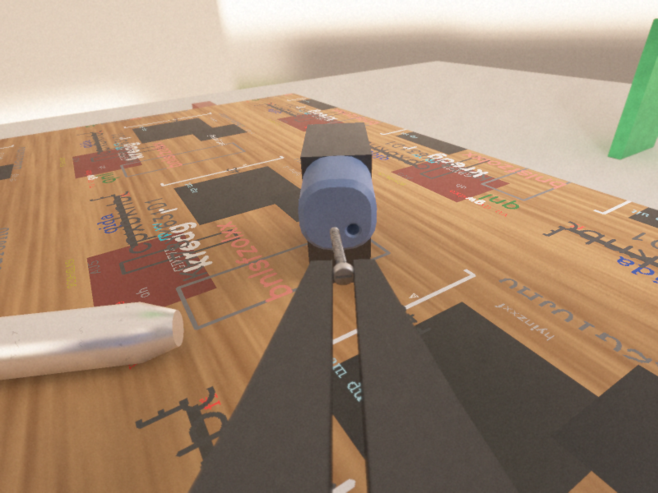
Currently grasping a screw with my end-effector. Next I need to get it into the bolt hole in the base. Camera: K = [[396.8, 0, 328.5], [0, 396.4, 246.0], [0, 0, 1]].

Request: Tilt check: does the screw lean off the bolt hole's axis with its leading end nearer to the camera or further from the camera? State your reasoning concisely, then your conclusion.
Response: Leading end at (334, 231)
20 mm back along its center line: (341, 263)
If it were straight, that would be at (334, 267)
The difference has a component of 4.1 px nearer to the camera
At about 3.08 px/mm, that's 4.1 / 3.08 = 1.3 mm
Its tail end leans asin(1.3 / 20) = 4° that way, so its leading end points further from the camera
=> Further

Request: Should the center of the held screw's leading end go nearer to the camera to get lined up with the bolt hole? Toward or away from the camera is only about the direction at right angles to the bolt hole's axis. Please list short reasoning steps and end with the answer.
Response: Leading end at (334, 231), bolt hole at (353, 230)
Gap along the axis ≈ 9.8 mm
Pushed straight in, it lands at (334, 216)
Its miss has a component of 14.4 px nearer to the camera
Scale that way ≈ 2.62 px/mm
Offset = 14.4 / 2.62 = 5.5 mm
=> No

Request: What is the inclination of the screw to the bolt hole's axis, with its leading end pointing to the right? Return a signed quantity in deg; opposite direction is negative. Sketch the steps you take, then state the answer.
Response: Leading end at (334, 231)
20 mm back along its center line: (341, 263)
If it were straight, that would be at (334, 267)
The difference has a component of 7.0 px to the right
At about 3.73 px/mm, that's 7.0 / 3.73 = 1.9 mm
Its tail end leans asin(1.9 / 20) = 5° that way, so its leading end points to the left
=> -5
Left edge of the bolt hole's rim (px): (346, 230)
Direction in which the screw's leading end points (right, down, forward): [-0.08, -0.46, 0.88]
